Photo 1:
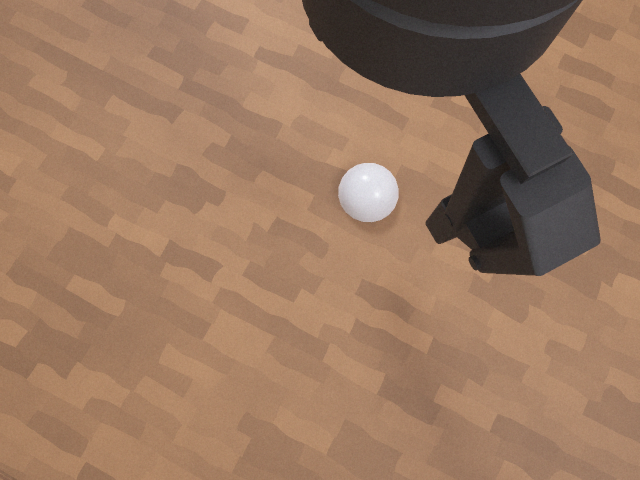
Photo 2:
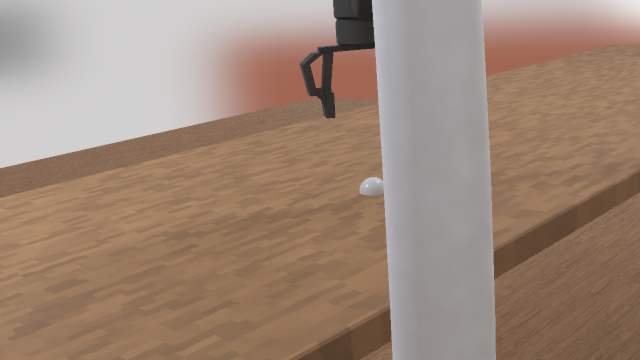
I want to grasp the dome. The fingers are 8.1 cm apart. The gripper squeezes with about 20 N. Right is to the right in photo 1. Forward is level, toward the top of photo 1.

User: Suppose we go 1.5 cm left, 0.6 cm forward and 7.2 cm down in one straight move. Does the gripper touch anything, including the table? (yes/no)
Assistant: no
